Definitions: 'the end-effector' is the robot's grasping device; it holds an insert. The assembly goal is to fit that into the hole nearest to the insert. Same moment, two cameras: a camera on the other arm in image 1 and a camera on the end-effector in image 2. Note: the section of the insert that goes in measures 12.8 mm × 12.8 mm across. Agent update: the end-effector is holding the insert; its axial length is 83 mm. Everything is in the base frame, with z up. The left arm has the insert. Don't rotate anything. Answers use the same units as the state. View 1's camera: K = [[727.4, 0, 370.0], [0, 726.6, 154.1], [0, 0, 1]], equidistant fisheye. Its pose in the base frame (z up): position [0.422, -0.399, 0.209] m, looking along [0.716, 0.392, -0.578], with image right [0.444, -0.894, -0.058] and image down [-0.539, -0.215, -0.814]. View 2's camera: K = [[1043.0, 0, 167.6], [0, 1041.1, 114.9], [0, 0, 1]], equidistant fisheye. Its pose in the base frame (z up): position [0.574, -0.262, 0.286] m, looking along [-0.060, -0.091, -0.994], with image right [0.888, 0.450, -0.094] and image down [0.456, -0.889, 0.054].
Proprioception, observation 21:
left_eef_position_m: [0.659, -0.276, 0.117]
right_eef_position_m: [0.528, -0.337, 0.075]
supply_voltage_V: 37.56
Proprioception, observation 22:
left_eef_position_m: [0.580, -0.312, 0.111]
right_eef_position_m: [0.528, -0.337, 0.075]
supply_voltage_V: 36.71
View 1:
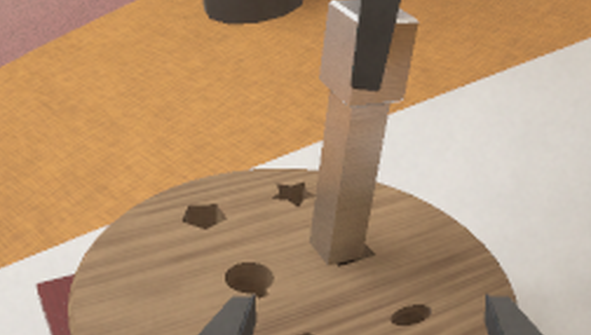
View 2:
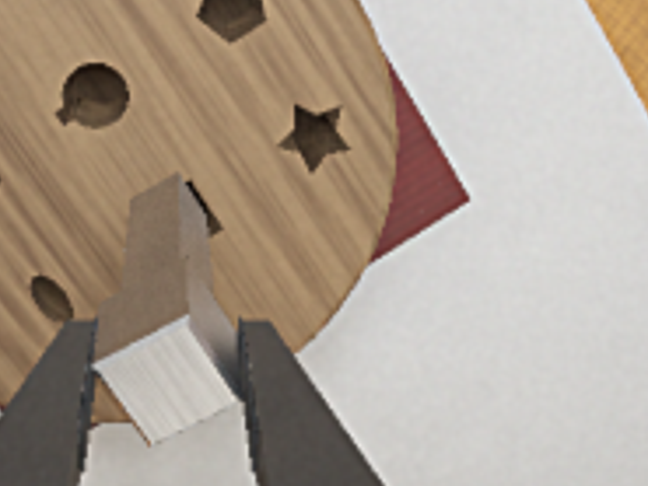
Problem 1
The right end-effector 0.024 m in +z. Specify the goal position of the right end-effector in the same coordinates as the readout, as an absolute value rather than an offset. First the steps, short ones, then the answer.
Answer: Now at [0.528, -0.337, 0.075]
Move by [0.000, 0.000, 0.024]
x: 0.528 + 0.000 = 0.528
y: -0.337 + 0.000 = -0.337
z: 0.075 + 0.024 = 0.099
Answer: [0.528, -0.337, 0.099]
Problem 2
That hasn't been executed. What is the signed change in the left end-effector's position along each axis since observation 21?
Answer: [-0.079, -0.036, -0.006]
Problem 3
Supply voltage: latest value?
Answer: 36.71 V
